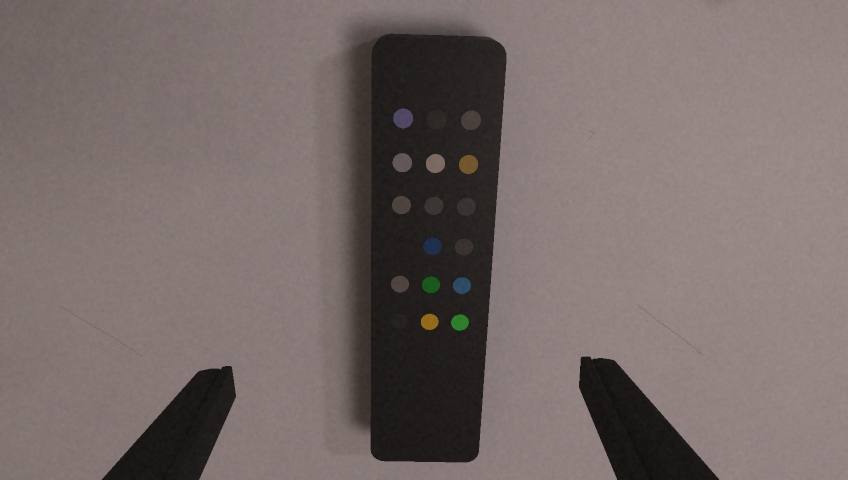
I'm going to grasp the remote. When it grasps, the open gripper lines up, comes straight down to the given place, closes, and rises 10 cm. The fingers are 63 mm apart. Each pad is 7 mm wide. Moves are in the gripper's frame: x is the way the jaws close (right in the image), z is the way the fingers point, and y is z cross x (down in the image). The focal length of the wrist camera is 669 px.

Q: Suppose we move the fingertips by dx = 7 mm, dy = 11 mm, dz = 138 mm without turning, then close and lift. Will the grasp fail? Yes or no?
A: No
